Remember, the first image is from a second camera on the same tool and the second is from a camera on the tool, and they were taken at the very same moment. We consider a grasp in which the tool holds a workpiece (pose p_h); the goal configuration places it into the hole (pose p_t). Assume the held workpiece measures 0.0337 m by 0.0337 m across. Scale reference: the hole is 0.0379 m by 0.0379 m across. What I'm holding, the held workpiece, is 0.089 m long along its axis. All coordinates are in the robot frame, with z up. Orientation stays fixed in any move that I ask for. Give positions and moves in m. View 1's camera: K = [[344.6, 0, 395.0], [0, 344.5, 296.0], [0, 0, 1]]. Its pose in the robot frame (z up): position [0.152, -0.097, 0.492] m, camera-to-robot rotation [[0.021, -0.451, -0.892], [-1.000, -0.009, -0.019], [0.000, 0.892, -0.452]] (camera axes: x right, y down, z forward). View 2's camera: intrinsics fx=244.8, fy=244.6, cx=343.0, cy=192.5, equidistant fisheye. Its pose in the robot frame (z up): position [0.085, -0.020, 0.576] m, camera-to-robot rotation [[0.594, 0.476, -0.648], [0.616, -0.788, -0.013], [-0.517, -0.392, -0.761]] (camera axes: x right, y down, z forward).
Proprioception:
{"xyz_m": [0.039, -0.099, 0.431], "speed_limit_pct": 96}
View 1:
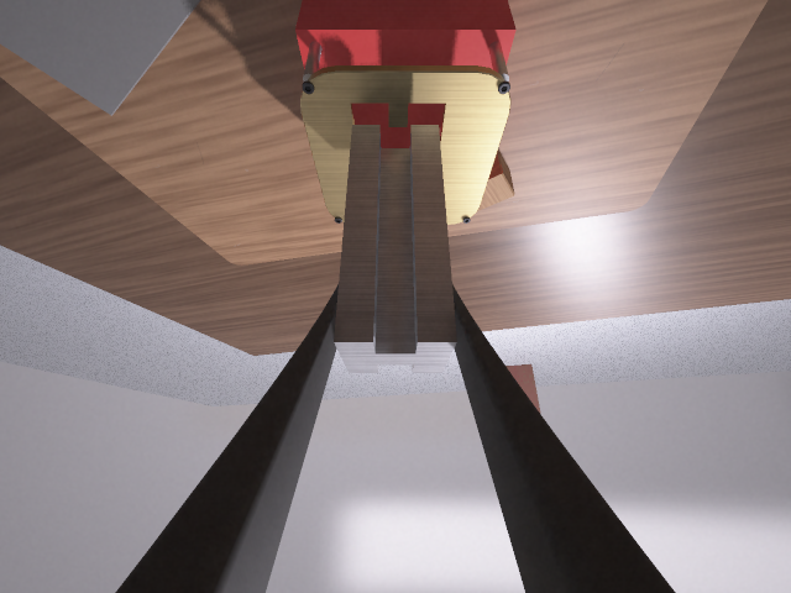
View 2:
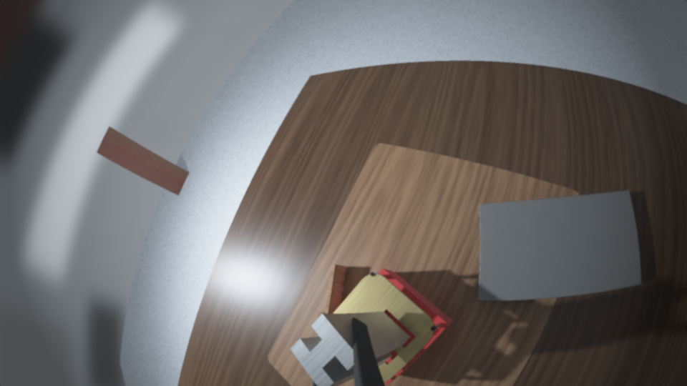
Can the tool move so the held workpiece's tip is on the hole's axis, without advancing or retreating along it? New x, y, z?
[0.039, -0.100, 0.431]
